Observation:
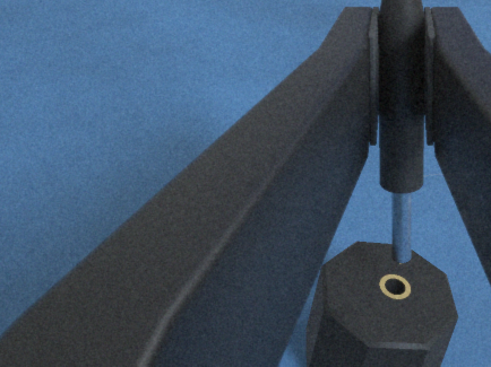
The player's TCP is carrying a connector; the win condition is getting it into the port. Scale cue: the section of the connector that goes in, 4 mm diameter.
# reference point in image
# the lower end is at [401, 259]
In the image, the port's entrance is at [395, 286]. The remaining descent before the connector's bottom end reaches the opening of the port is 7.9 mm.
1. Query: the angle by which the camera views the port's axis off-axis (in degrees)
46.9
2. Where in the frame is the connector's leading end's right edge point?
[408, 260]
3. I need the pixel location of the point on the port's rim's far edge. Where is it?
[397, 279]
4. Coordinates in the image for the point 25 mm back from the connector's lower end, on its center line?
[401, 150]
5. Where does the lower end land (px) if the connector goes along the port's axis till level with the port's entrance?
[392, 287]
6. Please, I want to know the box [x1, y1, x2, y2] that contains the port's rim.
[384, 278, 405, 295]
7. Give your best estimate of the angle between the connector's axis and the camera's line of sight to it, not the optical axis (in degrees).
53.5
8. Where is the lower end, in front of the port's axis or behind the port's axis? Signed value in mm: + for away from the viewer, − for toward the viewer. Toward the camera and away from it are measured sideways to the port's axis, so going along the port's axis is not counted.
-0.5
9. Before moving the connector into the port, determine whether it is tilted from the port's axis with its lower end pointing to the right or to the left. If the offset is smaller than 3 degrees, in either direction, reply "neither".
right
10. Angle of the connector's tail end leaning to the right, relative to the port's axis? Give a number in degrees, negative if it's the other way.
-14.4
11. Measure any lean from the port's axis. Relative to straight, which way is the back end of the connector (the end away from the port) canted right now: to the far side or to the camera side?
Far side
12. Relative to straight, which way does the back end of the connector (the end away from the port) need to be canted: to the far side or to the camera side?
Camera side
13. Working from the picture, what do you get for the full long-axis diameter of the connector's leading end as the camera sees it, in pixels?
13
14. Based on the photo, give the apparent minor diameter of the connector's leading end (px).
8
